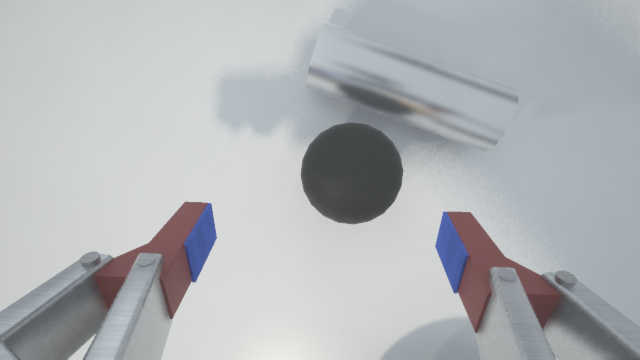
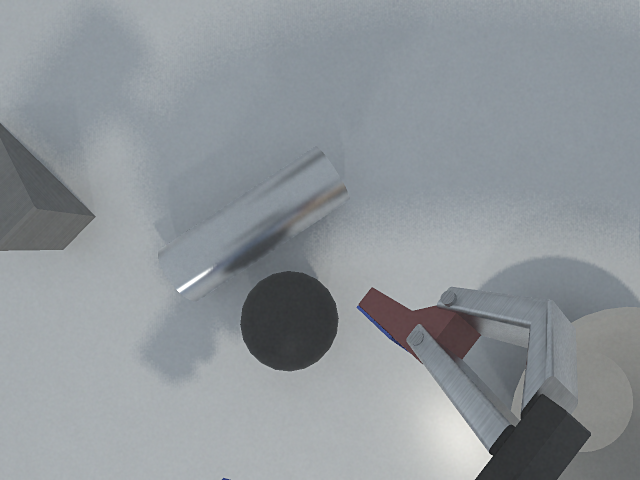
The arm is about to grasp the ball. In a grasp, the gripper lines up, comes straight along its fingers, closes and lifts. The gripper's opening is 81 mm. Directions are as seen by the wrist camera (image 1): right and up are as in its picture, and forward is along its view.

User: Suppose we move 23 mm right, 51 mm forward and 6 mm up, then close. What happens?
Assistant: It's held firmly, and lifts cleanly.

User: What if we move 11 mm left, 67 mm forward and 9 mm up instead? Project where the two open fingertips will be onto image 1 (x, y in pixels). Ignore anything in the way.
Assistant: [231, 190] and [376, 195]

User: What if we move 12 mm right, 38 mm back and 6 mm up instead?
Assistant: [216, 215] and [540, 227]

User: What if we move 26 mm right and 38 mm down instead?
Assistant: [286, 326] and [512, 336]

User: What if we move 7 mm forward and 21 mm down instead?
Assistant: [220, 271] and [432, 280]
